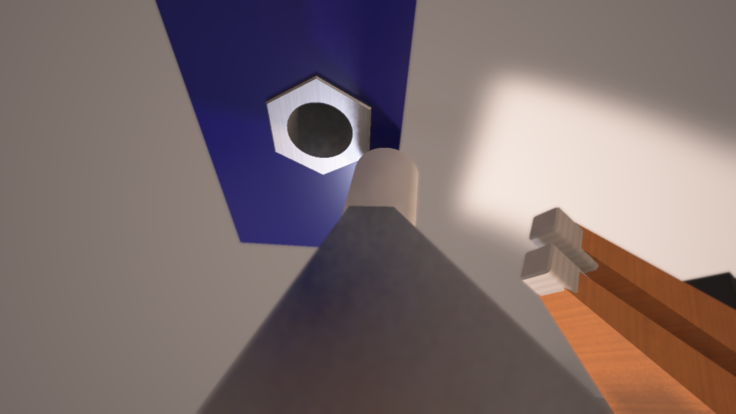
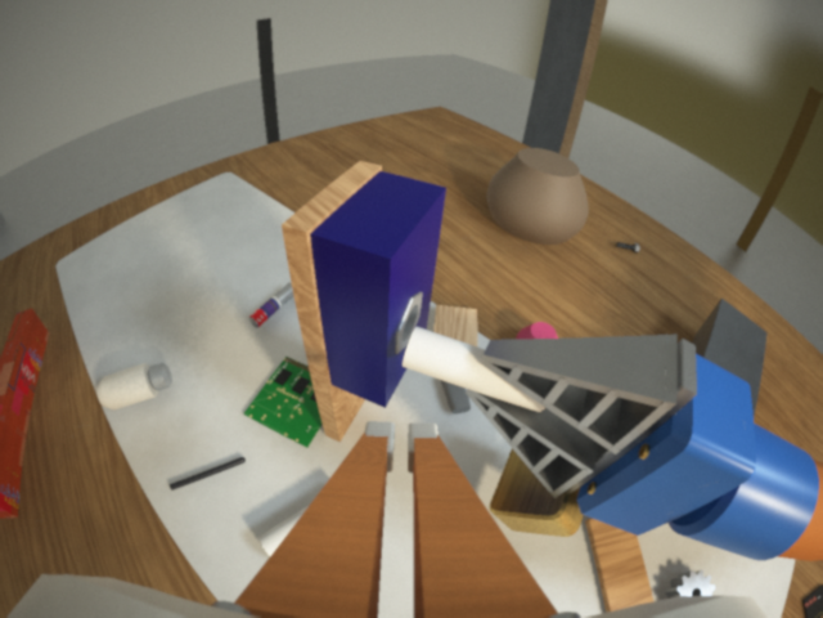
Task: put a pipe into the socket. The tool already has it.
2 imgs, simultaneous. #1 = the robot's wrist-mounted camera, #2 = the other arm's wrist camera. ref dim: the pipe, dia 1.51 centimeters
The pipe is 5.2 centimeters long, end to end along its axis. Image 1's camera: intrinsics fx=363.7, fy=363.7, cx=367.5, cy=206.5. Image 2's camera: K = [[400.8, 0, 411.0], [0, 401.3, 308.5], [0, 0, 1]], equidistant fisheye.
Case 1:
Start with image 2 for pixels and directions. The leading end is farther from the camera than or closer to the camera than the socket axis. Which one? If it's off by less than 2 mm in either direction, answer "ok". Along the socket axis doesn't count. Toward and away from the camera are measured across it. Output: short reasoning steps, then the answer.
Image 2: leading end at [409, 346], socket at [410, 323]
Image 1: leading end at [386, 175], socket at [319, 131]
Let g be the gap along the axis, d the offset away from image 2's camera, and s the offset downward in image 2
s ≈ 8.3 mm
In image 2 it looks 2.6 mm out along the axis: 0.98 g + 0.22 d - 0.01 s = 2.6
In image 1 it looks 17.4 mm across the axis (right is positive): -0.81 d + 0.59 s = 17.4
Solving: g = 6.2 mm, d = -15.4 mm
Answer: closer

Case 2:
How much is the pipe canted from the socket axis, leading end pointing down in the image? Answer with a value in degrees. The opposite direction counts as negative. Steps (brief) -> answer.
Leading end at [409, 346]
30 mm back along its center line: [489, 373]
If it were straight, that would be at [489, 376]
The difference has a component of 2.1 px up in the image
At about 2.86 px/mm, that's 2.1 / 2.86 = 0.7 mm
Its rear end leans asin(0.7 / 30) = 1° that way, so its leading end points down in the image
Answer: 1

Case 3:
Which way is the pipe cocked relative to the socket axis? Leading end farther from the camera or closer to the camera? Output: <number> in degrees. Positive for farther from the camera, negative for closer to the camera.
-6

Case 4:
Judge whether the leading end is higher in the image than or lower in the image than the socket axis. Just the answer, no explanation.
lower
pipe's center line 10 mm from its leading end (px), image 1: [381, 202]
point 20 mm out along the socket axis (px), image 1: [305, 189]
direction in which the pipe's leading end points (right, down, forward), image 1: [0.13, -0.66, 0.74]
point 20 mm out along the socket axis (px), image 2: [457, 340]
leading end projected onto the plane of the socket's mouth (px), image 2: [393, 340]
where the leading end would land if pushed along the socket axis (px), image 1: [386, 158]

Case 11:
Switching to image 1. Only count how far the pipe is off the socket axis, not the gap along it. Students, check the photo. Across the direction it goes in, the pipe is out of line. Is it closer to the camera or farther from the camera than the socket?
Farther

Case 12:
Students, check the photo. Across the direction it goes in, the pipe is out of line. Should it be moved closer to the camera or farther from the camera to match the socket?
Closer

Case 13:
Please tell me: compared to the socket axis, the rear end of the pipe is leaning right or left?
left

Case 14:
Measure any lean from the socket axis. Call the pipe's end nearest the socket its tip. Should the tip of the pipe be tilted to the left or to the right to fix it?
The tip should be tilted to the left.
